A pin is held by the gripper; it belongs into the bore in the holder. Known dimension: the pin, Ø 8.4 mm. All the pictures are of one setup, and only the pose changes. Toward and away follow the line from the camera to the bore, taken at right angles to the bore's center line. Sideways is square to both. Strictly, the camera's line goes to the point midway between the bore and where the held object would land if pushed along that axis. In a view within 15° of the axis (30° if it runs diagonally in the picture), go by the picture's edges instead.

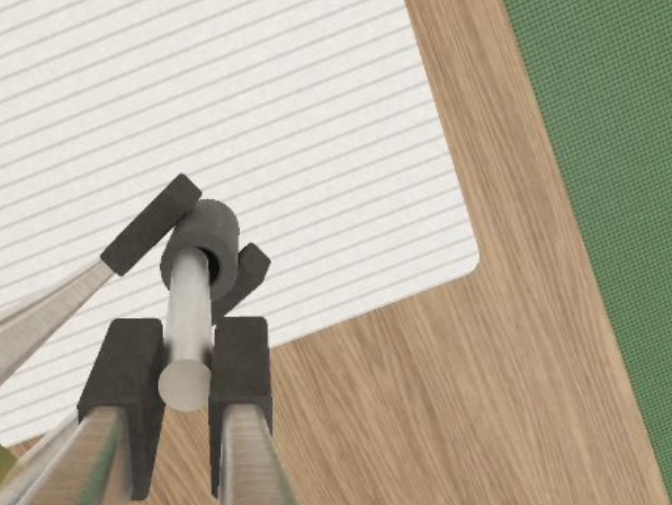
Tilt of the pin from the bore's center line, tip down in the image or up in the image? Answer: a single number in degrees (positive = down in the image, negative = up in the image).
0
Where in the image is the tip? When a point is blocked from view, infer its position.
(190,264)
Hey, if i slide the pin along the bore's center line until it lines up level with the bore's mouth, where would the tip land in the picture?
(190,263)
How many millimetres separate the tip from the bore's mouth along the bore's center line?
Can't tell exactly from nearly end-on: roughly 0 to 18 mm. A look from the side would help.

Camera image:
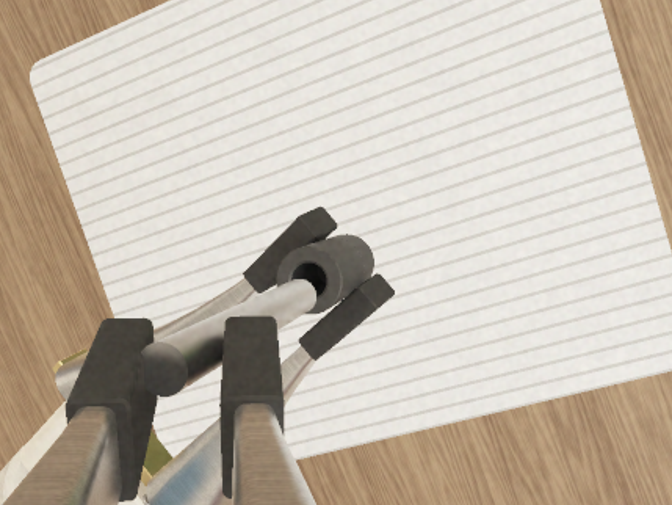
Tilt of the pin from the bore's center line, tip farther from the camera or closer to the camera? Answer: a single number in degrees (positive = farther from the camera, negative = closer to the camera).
0
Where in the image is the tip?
(299,296)
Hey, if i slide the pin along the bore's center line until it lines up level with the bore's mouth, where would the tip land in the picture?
(325,282)
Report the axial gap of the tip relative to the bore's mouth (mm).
25.3

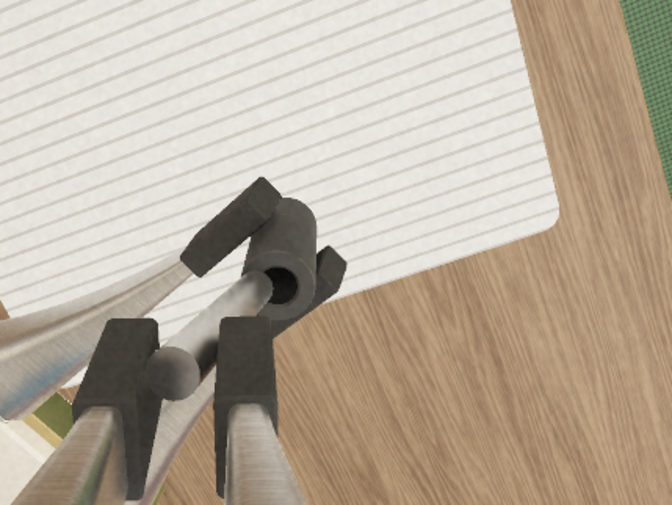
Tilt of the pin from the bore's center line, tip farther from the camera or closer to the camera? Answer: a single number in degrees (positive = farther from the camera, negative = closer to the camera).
11
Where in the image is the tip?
(255,288)
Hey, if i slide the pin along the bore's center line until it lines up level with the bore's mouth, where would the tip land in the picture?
(256,284)
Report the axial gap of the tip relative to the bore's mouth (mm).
2.6

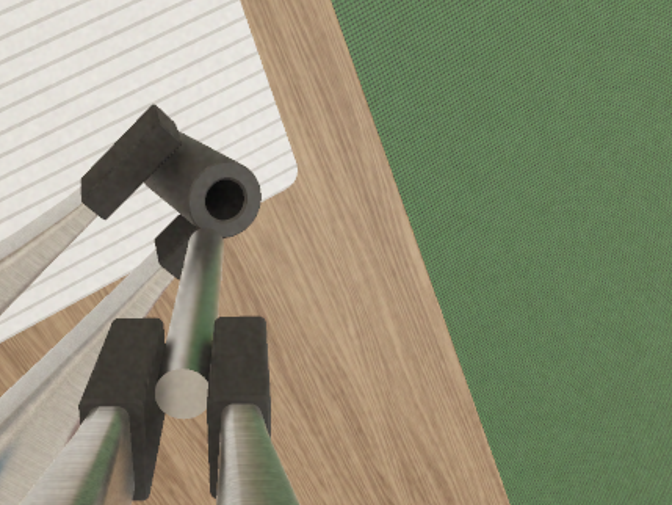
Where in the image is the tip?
(206,244)
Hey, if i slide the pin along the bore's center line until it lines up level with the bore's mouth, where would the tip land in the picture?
(204,242)
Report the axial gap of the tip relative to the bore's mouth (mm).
1.7

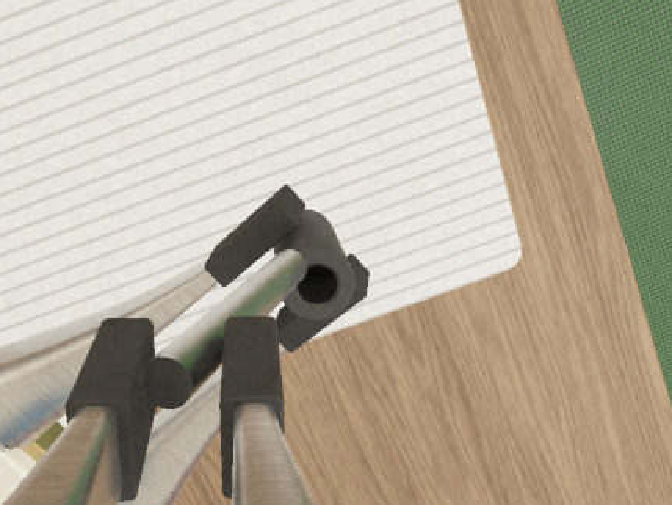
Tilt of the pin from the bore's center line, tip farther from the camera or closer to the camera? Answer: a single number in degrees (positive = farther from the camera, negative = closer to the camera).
6
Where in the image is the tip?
(289,267)
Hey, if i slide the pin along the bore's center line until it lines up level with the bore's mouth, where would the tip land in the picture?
(288,263)
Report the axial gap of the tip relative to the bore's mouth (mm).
3.1
